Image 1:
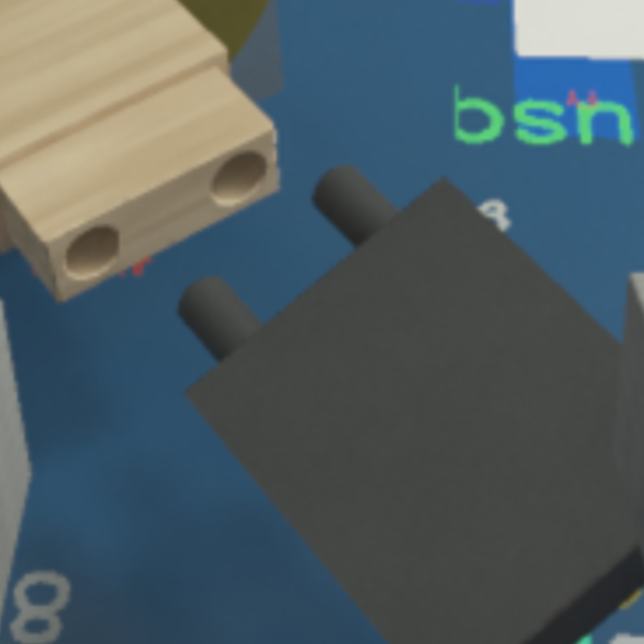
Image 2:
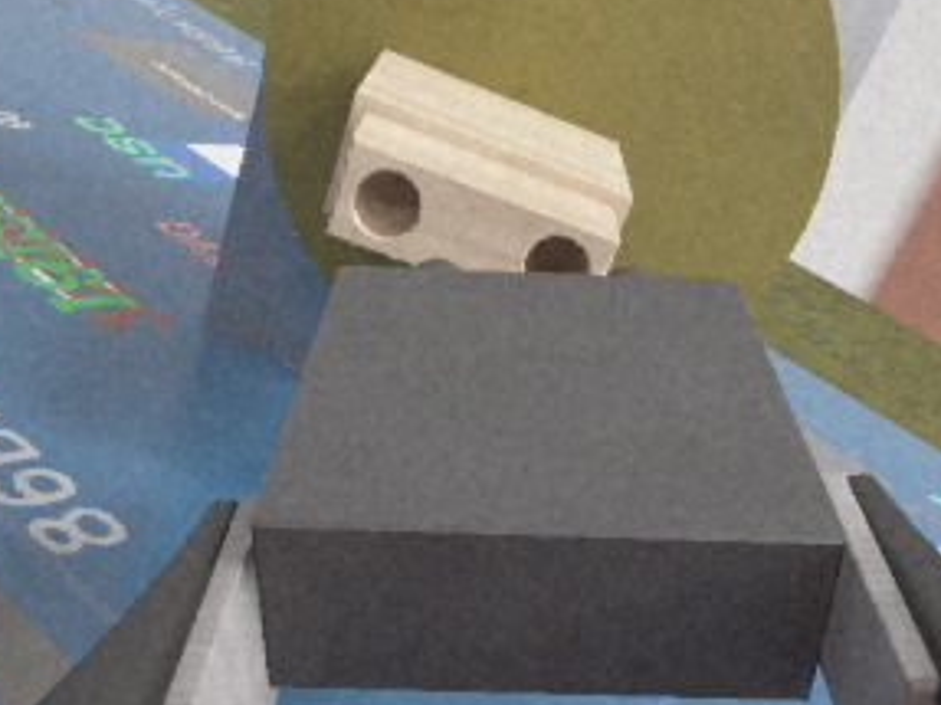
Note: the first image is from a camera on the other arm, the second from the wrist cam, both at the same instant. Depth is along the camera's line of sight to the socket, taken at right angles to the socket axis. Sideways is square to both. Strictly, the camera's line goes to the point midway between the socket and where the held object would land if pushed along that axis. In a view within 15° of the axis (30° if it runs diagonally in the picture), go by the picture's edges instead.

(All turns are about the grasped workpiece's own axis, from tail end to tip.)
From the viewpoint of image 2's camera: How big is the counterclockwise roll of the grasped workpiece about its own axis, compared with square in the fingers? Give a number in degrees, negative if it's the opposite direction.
-5
